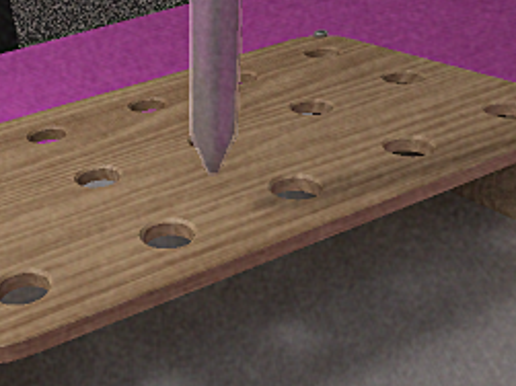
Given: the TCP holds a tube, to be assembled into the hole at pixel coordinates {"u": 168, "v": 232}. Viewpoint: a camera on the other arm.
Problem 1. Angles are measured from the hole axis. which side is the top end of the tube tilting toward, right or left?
right
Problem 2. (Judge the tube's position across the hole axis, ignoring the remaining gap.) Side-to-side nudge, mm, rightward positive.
-11.4 mm
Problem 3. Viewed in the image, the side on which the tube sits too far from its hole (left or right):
Right
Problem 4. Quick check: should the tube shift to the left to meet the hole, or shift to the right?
It should shift to the left.
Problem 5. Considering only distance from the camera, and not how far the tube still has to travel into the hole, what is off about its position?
It is too far from the camera
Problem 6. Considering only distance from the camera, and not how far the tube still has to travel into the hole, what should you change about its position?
Move it closer to the camera
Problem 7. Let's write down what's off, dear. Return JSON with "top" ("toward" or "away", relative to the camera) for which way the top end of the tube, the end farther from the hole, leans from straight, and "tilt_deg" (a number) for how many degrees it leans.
{"top": "away", "tilt_deg": 3}
